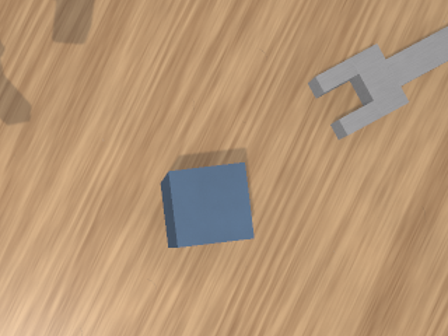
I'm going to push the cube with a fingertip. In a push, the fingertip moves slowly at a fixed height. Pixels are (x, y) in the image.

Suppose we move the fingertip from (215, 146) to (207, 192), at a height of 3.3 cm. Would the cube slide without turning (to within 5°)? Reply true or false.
true
